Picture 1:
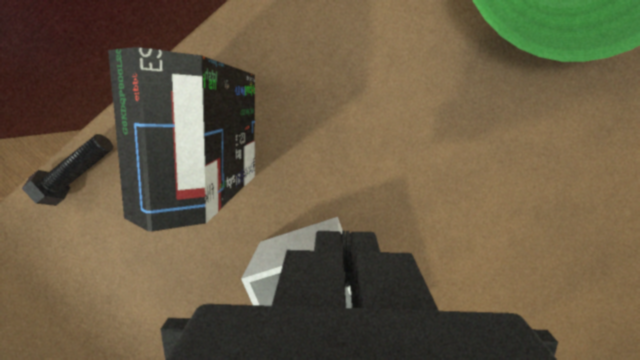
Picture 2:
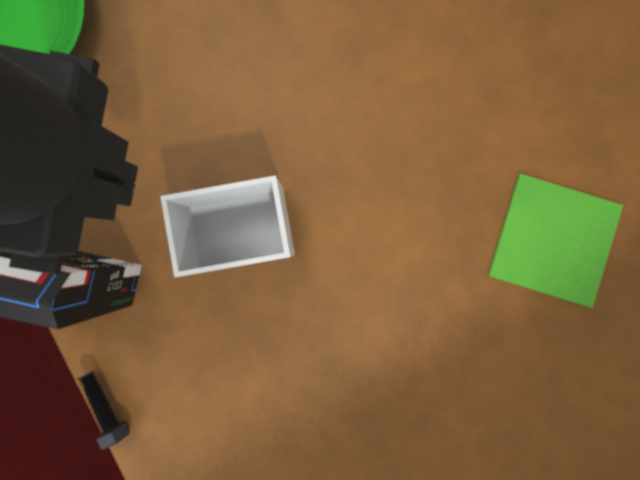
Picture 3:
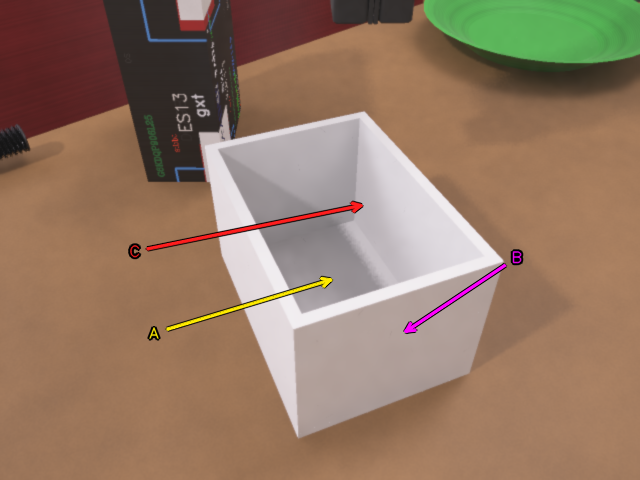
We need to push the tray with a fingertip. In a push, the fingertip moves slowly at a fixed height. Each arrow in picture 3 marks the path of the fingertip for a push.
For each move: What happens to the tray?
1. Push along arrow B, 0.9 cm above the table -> It slides, and turns clockwise by about 35° (seen from above).
